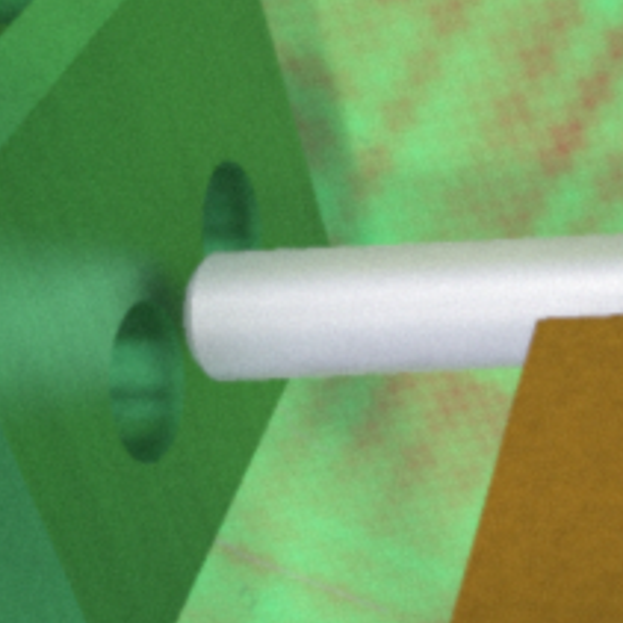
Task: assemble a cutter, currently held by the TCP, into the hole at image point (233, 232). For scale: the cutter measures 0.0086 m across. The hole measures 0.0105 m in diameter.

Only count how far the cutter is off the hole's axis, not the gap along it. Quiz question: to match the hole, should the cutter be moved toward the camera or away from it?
Away from it
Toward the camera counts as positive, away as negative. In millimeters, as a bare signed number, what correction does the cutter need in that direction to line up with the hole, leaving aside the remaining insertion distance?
-9
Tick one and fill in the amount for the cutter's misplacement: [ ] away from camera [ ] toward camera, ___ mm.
Toward camera, 9 mm
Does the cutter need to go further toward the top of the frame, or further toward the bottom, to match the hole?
Further toward the top
